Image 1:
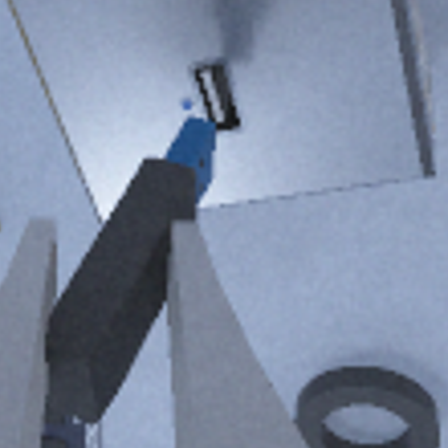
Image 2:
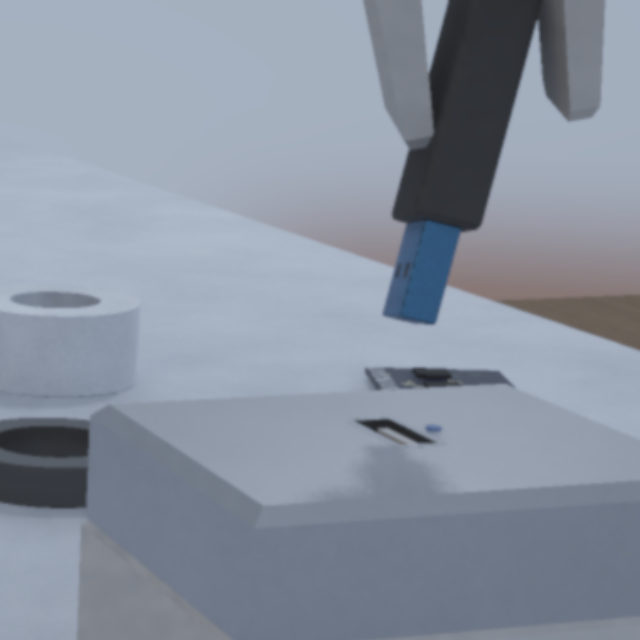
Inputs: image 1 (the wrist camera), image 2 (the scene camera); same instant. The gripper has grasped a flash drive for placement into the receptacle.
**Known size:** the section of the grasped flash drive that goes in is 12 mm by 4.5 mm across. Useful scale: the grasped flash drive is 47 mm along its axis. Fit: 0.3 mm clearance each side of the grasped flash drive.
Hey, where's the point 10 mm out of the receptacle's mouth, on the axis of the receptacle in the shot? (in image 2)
[401, 352]

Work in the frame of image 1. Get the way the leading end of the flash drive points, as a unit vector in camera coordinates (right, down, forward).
[0.41, -0.68, 0.60]

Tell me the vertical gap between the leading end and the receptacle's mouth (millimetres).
13.9 mm

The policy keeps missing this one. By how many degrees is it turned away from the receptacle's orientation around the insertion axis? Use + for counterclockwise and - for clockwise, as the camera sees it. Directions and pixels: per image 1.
-19°

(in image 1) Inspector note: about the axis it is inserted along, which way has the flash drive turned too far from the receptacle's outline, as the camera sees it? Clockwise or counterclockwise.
clockwise

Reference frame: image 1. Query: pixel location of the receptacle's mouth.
[217, 98]

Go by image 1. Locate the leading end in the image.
[201, 146]

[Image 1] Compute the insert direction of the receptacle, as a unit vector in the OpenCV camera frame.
[0.21, -0.59, 0.78]

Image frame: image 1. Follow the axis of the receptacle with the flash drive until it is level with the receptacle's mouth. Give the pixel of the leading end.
[213, 100]

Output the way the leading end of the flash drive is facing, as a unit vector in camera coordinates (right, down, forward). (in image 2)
[-0.24, 0.97, 0.10]

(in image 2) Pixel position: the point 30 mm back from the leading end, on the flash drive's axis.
[472, 78]

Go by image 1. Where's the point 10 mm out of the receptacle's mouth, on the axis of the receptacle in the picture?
[209, 130]

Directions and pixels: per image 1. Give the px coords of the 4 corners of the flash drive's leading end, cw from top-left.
[188, 113], [216, 121], [214, 177], [188, 169]

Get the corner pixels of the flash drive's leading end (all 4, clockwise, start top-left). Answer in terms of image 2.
[381, 315], [399, 316], [436, 325], [415, 324]

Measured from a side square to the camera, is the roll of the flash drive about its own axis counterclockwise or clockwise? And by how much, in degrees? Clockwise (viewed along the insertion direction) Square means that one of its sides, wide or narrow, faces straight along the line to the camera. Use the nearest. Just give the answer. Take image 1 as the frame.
counterclockwise, 20 degrees

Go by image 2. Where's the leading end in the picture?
[407, 320]

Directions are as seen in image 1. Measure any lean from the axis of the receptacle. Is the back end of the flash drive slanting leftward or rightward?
It slants leftward.

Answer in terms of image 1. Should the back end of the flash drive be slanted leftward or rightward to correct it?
It should be slanted rightward.

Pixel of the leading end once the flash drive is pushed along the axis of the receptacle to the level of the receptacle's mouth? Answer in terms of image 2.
[398, 430]

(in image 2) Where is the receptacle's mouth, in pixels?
[394, 431]

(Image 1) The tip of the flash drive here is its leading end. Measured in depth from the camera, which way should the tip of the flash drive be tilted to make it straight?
Away from the camera

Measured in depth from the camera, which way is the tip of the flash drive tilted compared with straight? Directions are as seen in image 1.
Toward the camera
